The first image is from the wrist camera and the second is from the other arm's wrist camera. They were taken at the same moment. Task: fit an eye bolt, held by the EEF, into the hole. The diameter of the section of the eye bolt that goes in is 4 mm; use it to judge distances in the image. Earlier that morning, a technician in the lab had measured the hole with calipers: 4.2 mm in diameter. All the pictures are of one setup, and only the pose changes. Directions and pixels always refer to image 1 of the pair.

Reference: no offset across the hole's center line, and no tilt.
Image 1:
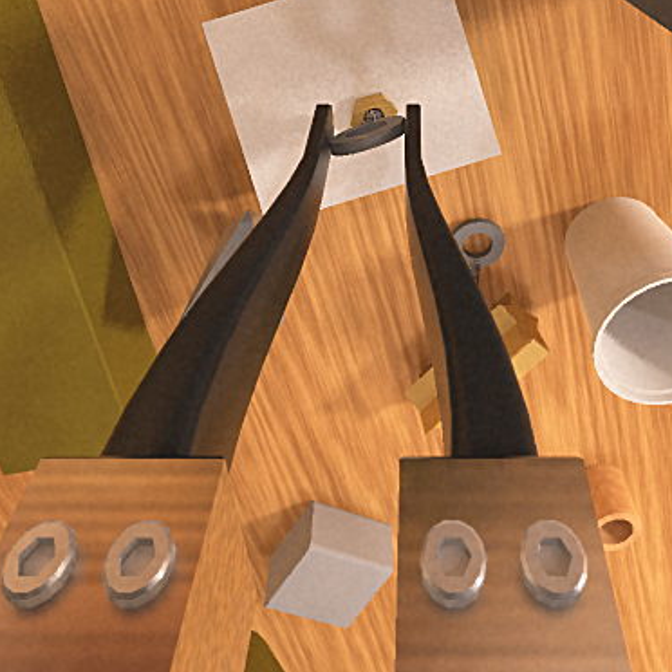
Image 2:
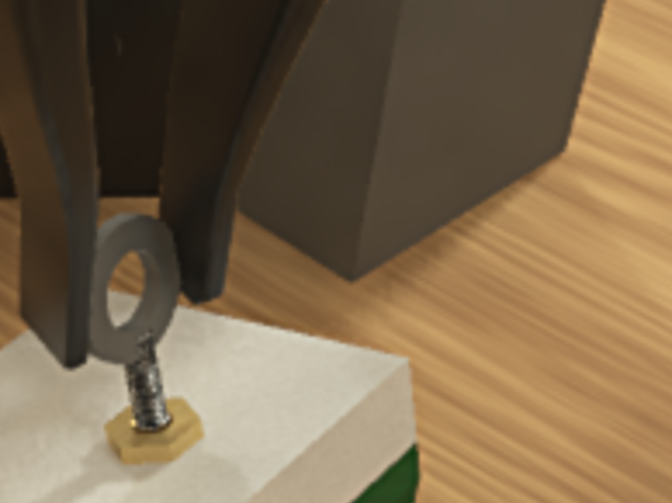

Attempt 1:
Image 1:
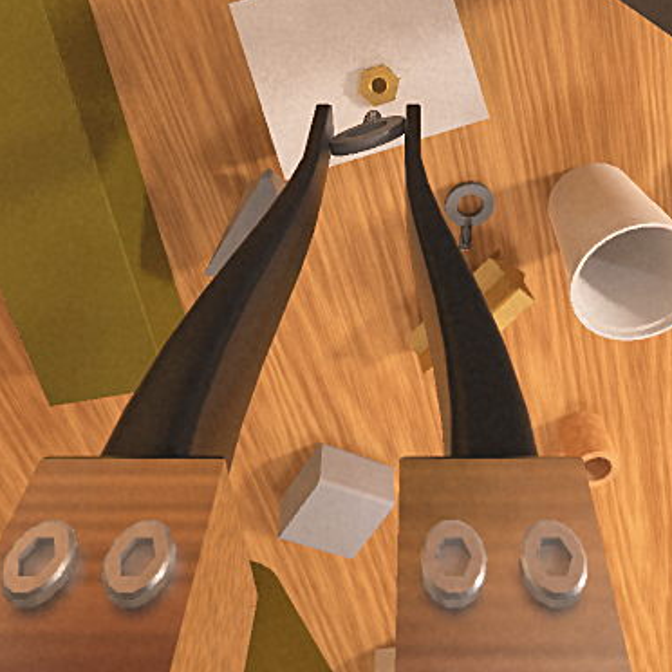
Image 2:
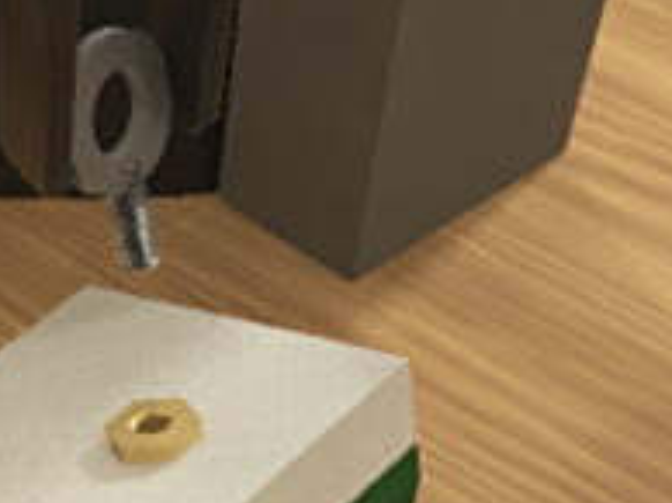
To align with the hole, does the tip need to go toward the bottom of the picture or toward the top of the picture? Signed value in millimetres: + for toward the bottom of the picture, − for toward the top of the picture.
-4
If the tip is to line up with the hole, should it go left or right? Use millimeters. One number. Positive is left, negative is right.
0

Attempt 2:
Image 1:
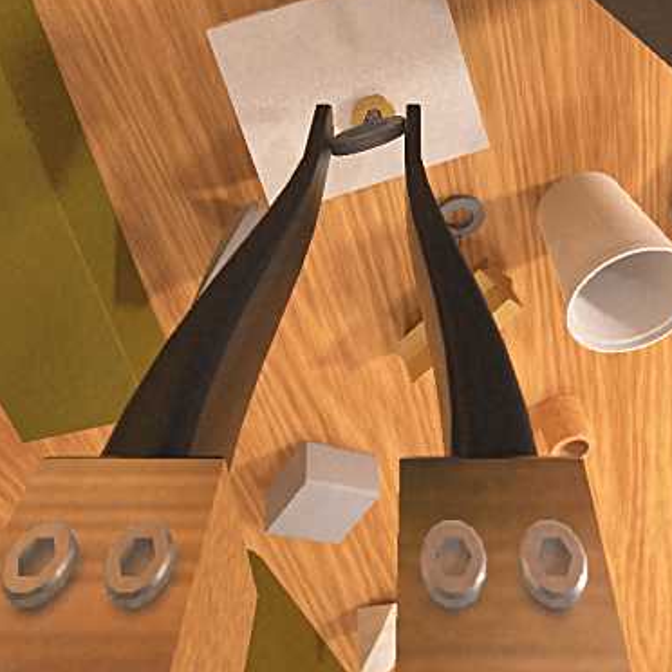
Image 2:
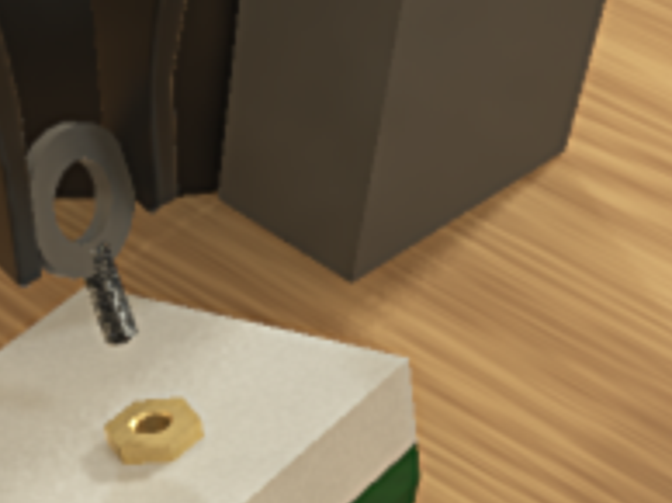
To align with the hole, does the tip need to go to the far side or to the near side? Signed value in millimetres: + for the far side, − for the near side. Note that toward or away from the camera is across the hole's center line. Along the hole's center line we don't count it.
3
